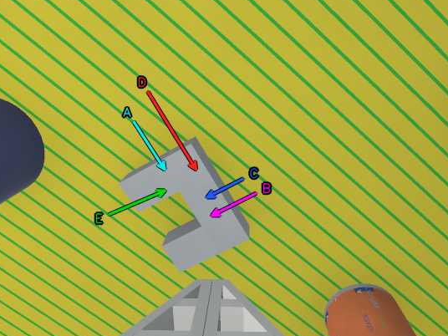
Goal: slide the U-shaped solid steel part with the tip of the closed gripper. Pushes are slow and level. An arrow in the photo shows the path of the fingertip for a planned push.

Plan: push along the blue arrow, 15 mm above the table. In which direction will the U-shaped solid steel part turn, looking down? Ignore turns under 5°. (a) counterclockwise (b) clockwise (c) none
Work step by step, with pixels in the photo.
The push goes from (242, 178) to (207, 197).
In the photo, it goes mostly left.
The center of mass is at (191, 203).
The push's line passes through the center of mass.
Pushing left, through the center of mass, slides it with almost no turn.
Answer: c
